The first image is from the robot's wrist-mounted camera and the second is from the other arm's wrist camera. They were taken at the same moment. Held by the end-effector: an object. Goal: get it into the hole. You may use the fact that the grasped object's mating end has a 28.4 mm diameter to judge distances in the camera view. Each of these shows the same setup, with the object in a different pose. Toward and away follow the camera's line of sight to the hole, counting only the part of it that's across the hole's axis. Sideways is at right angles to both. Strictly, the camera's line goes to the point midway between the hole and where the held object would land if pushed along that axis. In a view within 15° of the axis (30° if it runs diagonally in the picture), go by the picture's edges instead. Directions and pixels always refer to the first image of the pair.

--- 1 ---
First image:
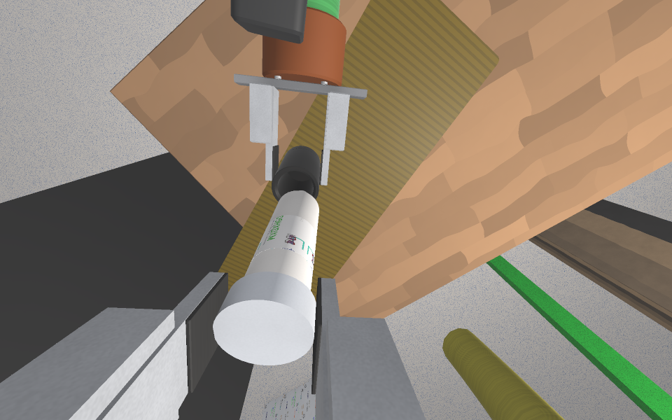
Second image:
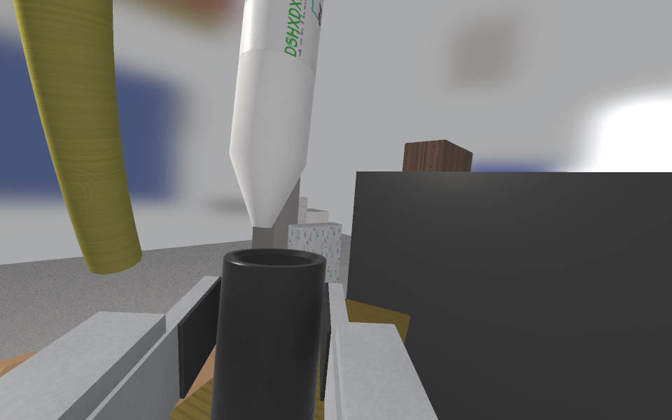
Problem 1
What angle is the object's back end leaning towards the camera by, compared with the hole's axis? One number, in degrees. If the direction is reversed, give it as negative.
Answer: 1
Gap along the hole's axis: 11.0 mm

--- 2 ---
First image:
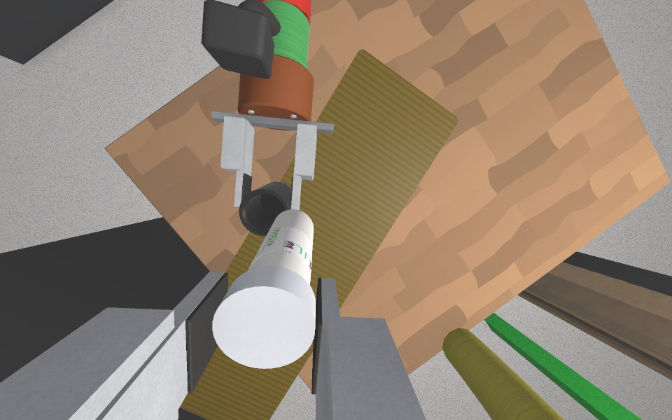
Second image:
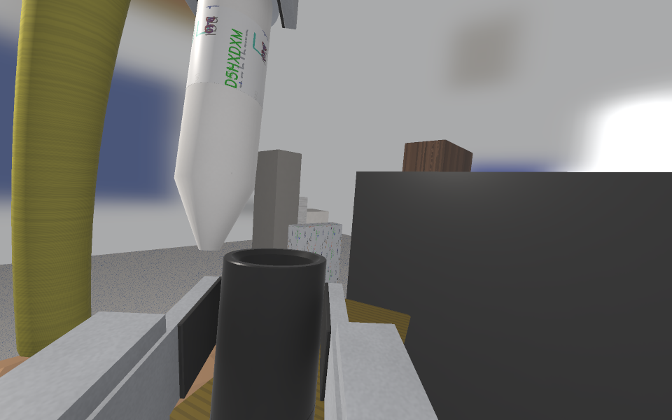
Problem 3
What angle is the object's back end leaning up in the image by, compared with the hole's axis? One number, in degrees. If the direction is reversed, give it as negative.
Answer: -5
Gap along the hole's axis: 0.5 mm

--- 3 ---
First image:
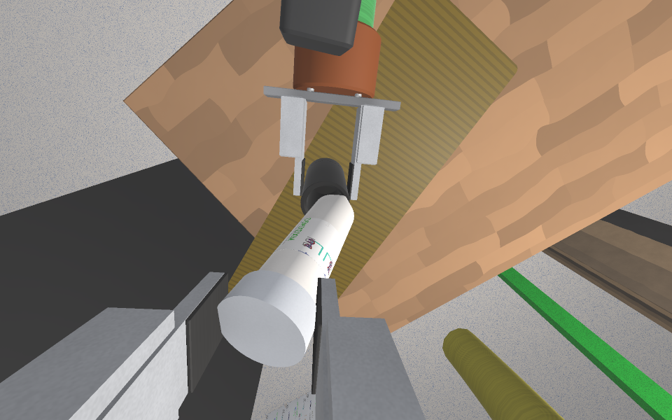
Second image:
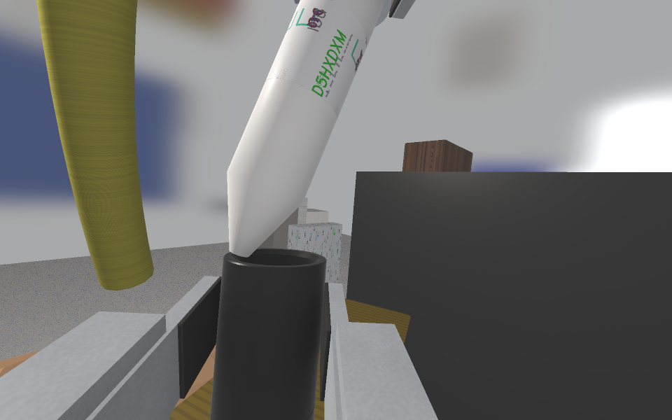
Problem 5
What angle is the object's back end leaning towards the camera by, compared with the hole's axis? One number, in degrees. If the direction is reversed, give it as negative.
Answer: 2
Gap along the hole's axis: 1.2 mm

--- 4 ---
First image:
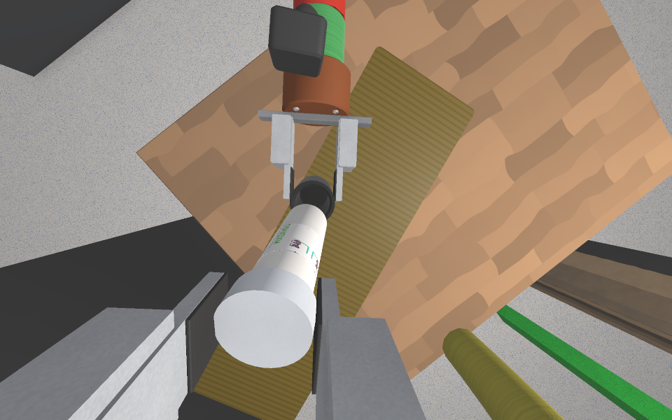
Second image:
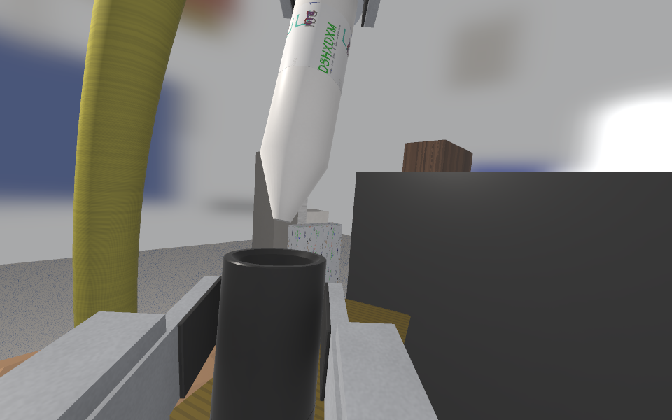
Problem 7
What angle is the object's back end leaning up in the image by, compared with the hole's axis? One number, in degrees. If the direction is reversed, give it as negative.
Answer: -8
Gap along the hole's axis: 13.7 mm

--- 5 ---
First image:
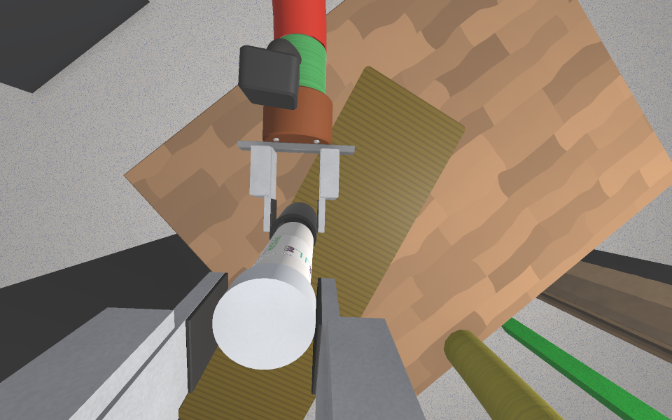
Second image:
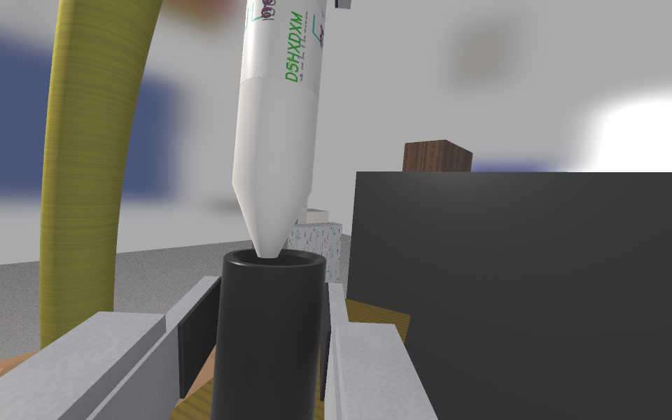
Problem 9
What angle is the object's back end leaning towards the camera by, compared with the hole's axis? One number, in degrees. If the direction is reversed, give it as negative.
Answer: 0
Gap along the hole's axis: 0.4 mm
